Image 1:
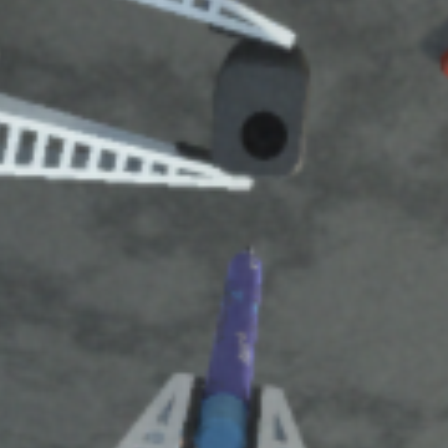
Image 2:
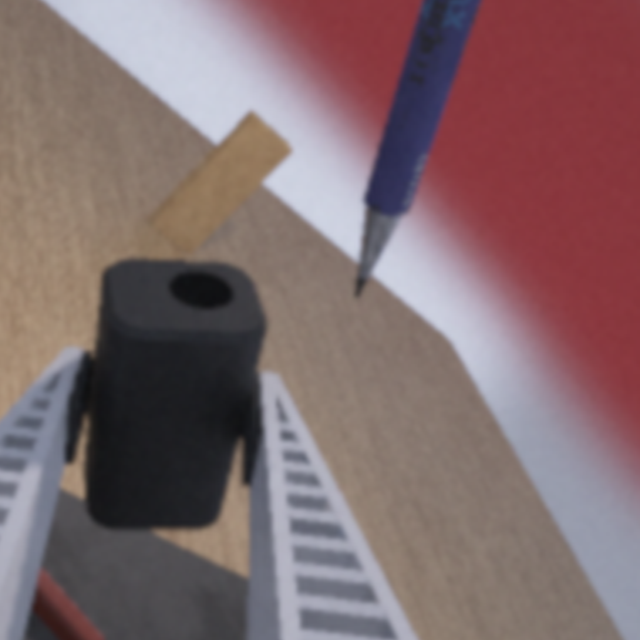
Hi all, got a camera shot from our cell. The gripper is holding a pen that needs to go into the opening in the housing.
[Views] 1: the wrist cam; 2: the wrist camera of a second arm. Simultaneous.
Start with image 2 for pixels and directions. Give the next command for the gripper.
Move the pen 29.0 mm to the left and 8.7 mm nearer to the camera. Then slide it straight in.
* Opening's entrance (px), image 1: (263, 135)
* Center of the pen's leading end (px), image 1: (248, 247)
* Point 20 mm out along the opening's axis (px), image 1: (261, 149)
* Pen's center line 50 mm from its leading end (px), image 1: (239, 305)
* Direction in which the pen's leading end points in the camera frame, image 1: [0.03, -0.44, 0.90]
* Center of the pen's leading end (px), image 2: (356, 296)
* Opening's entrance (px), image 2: (201, 289)
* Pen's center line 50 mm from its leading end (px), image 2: (440, 35)
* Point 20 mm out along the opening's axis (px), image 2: (219, 195)
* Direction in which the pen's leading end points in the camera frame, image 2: [-0.13, 0.72, 0.68]
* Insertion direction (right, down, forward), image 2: [-0.13, 0.72, 0.68]
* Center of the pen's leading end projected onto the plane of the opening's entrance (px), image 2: (355, 300)
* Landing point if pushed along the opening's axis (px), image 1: (248, 246)
